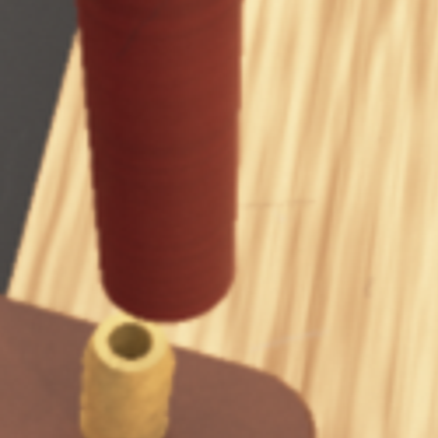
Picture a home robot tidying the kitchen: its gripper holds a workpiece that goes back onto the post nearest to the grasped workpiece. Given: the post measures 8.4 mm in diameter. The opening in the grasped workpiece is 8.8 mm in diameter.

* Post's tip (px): (130, 341)

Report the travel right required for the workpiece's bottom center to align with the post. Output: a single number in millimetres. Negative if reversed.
-3
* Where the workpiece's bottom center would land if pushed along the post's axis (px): (159, 341)
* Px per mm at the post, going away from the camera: 9.0

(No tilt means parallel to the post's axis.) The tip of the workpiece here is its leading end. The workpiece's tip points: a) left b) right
b
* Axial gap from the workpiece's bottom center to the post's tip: 10 mm
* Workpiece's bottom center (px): (167, 272)
